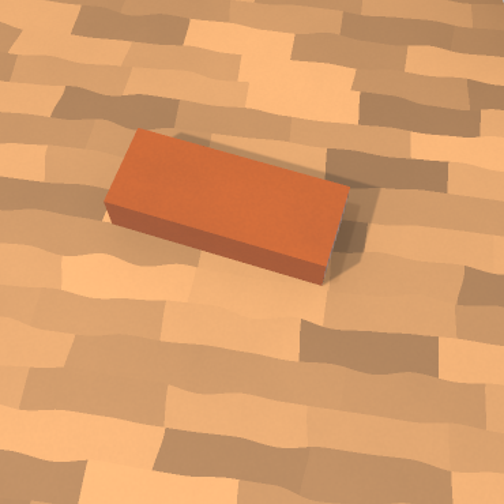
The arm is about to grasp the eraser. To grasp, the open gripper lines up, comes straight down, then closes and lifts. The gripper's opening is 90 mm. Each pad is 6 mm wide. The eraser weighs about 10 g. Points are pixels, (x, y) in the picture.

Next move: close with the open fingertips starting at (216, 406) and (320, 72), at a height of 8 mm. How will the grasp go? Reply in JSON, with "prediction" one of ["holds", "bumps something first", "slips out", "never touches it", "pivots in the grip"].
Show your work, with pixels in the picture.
Way in: clear.
The fingers overlap it by 4 mm from their tips.
Width at the pads: 20 mm
Once gripped, the pads press on it head-on.
Weight: about 10 g
Center of mass: (228, 205), 12 mm horizontally from the middle of where it's gripped
The pads can hold that.
Answer: {"prediction": "holds"}
